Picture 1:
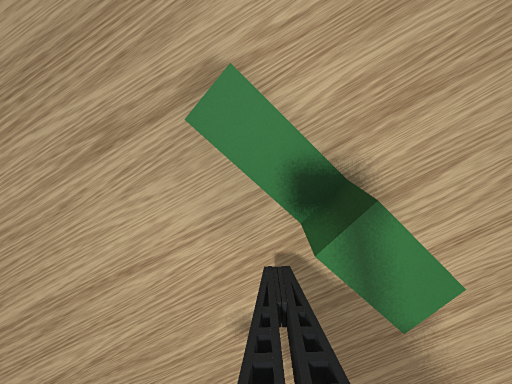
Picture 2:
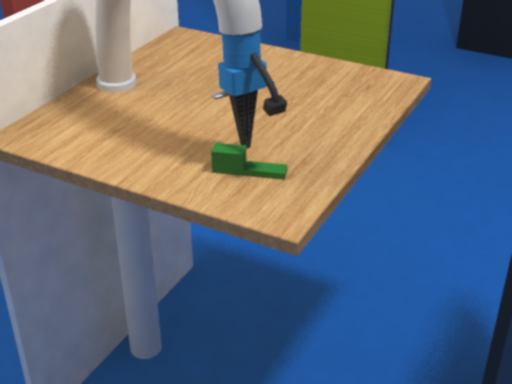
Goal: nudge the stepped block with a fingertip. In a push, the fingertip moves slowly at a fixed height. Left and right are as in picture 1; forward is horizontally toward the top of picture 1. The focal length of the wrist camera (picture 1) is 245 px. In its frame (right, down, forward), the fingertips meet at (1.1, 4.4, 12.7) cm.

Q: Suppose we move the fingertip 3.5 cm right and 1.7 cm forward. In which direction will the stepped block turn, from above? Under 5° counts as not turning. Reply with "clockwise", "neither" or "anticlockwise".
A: anticlockwise
